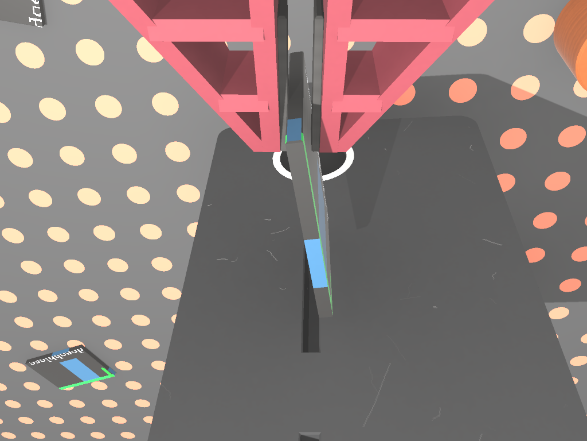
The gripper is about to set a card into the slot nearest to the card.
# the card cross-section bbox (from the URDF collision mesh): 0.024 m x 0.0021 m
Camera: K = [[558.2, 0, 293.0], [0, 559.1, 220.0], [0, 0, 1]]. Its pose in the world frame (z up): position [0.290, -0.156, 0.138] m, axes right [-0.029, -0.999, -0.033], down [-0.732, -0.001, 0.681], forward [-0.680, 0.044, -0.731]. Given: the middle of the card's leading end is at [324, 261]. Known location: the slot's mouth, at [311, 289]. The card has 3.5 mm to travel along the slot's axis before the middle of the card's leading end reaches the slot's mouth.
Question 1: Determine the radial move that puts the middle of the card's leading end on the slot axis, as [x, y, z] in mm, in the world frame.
[-0.1, 2.3, 3.0]
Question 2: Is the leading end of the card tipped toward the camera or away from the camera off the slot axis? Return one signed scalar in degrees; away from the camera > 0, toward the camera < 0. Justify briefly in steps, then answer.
Leading end at [324, 261]
30 mm back along its center line: [297, 104]
If it were straight, that would be at [314, 106]
The difference has a component of 3.8 px away from the camera
At about 3.99 px/mm, that's 3.8 / 3.99 = 1.0 mm
Its rear end leans asin(1.0 / 30) = 2° that way, so its leading end points toward the camera
Final answer: -2
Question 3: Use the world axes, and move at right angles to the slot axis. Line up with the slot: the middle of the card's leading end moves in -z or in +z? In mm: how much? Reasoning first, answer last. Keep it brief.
Move right ≈ -2.4 mm, along [0.05, -1.00, -0.06]
Move away from the camera ≈ -2.9 mm, along [0.00, 0.06, -1.00]
z: -2.4 × -0.06 + -2.9 × -1.0 = 3.0 mm
Final answer: 3.0 mm +z
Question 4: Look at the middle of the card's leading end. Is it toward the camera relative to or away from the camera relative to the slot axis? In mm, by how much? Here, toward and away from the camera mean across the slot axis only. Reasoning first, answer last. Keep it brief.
Leading end at [324, 261], slot at [311, 289]
Gap along the axis ≈ 3.5 mm
Pushed straight in, it lands at [324, 275]
Its miss has a component of 12.8 px away from the camera
Scale that way ≈ 4.47 px/mm
Offset = 12.8 / 4.47 = 2.9 mm
Final answer: 2.9 mm away
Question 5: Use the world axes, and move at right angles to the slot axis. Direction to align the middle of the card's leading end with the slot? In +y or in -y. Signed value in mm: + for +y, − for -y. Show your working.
Move right ≈ -2.4 mm, along [0.05, -1.00, -0.06]
Move away from the camera ≈ -2.9 mm, along [0.00, 0.06, -1.00]
y: -2.4 × -1.0 + -2.9 × 0.06 = 2.2 mm
Final answer: 2.2
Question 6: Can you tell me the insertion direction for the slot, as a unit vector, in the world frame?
[-1.00, -0.05, 0.00]
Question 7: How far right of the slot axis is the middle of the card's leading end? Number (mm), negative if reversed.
2.4
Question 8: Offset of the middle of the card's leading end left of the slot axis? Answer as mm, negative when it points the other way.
-2.4
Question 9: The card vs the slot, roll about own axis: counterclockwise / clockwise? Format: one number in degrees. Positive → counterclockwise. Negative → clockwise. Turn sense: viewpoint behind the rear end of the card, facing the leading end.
1
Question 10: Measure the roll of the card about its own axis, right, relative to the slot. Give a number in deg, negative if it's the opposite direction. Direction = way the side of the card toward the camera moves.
1
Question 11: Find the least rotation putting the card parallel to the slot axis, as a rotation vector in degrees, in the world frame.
[0, -2, -4]
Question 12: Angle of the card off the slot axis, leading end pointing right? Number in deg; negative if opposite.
4
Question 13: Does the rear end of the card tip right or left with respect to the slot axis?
left
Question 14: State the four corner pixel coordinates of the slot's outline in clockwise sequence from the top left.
[305, 238], [319, 238], [319, 351], [302, 351]
